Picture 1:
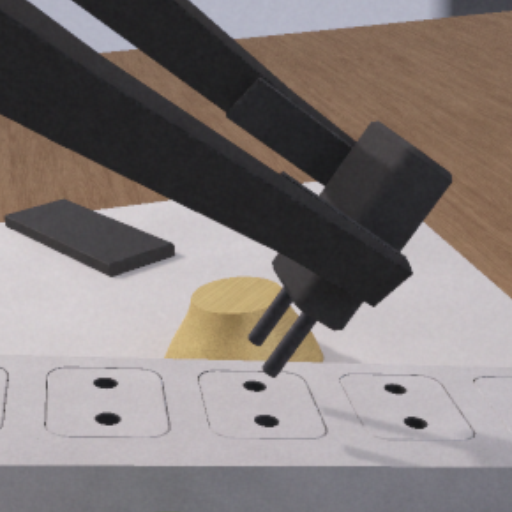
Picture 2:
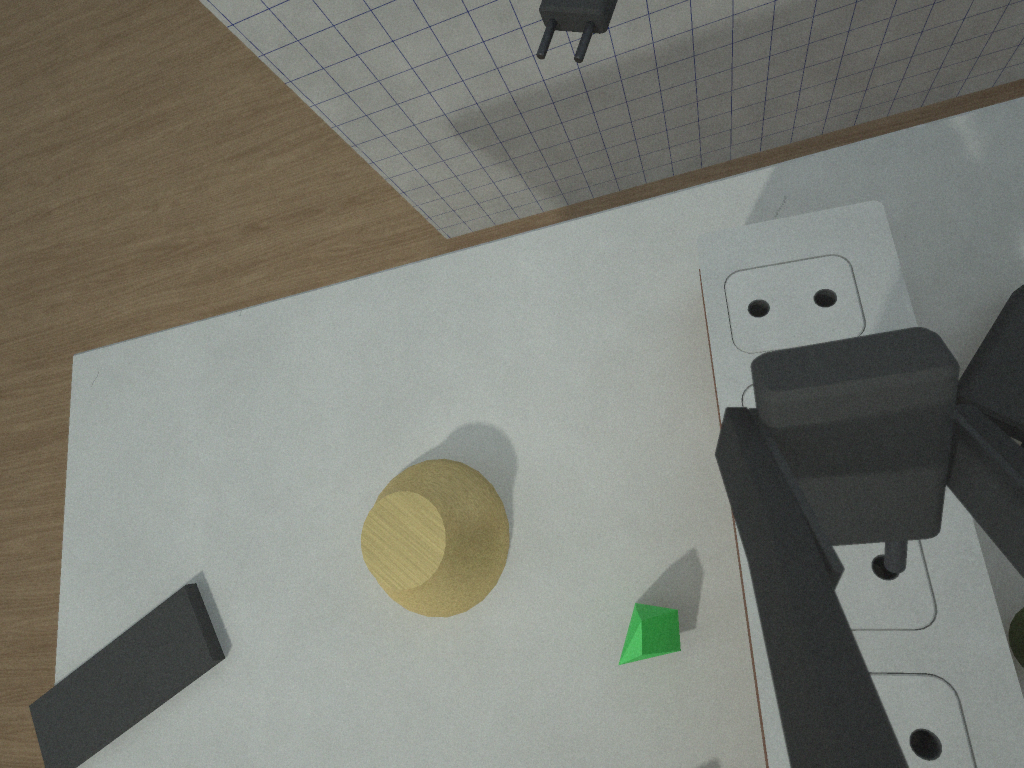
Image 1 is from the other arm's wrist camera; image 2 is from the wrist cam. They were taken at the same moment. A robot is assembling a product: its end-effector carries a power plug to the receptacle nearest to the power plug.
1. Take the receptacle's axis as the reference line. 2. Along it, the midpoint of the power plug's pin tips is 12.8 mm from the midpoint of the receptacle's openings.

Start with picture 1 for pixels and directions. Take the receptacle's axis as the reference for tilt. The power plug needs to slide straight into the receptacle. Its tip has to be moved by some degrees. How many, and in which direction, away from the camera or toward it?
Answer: 9 degrees, away from the camera.

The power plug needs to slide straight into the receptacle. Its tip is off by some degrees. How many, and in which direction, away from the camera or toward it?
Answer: 9 degrees, toward the camera.

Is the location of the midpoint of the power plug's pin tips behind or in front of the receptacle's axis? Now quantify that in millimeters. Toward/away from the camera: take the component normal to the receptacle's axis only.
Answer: behind, 0.4 mm

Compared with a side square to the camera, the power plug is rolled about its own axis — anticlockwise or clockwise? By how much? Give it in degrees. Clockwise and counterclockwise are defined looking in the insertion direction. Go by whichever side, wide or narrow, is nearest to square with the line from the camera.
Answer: anticlockwise, 24°

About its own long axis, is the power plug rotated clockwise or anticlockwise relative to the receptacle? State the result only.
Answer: anticlockwise
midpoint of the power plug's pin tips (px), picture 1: (260, 357)
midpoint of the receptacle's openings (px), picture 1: (260, 402)
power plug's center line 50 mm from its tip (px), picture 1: (377, 196)
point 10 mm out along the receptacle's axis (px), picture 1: (264, 368)
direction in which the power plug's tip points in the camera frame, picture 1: [-0.57, 0.79, 0.22]
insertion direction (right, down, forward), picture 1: [-0.12, 0.91, 0.41]
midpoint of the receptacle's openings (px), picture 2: (844, 568)
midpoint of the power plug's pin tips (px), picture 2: (850, 569)
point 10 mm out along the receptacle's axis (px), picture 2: (850, 564)
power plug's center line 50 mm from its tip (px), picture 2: (847, 418)
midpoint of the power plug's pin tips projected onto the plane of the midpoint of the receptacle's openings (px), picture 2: (842, 573)
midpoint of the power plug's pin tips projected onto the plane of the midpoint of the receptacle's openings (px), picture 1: (255, 401)
